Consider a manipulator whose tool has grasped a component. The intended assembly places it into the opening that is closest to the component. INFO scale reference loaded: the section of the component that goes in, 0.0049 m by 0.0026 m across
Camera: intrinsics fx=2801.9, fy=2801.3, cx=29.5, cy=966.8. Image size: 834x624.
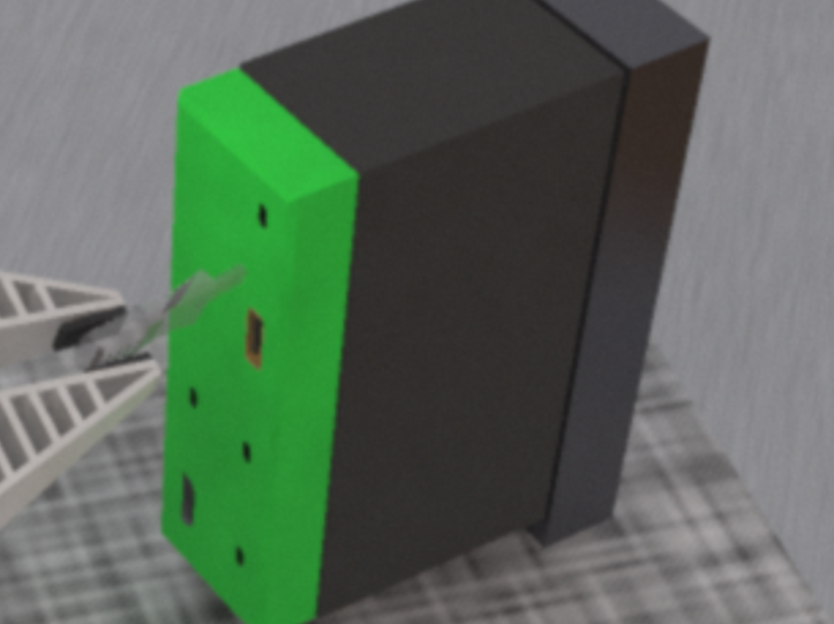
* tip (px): (240, 273)
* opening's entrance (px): (262, 216)
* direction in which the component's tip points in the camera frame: [0.66, -0.48, 0.58]
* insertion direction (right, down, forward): [0.86, -0.41, 0.32]
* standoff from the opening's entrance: 10 mm
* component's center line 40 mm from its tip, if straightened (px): (70, 340)
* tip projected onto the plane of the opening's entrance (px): (279, 258)
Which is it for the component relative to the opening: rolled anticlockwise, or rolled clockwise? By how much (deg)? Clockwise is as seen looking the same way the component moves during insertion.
Unclear from this view: probably between 64 degrees clockwise and 12 degrees clockwise. A closer look or another angle would help.
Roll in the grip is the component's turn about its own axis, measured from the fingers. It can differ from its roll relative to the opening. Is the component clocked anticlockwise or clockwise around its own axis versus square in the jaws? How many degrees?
Can't tell exactly from this view: somewhere between 13 degrees clockwise and 39 degrees anticlockwise. A closer look or another angle would help.
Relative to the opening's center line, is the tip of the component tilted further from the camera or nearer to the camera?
further
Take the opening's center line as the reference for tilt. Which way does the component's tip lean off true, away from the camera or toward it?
Away
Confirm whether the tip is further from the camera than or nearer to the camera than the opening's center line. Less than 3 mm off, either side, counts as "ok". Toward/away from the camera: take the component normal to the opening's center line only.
ok
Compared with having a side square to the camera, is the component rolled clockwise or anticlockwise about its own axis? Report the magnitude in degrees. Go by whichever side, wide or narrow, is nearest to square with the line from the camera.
Can't tell exactly from this view: probably between 13 degrees anticlockwise and 64 degrees anticlockwise. A closer look or another angle would help.
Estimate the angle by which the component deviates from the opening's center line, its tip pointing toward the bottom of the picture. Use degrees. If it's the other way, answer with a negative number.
-5
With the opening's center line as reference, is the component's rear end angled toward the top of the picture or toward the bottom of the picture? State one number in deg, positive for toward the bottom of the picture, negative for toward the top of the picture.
5
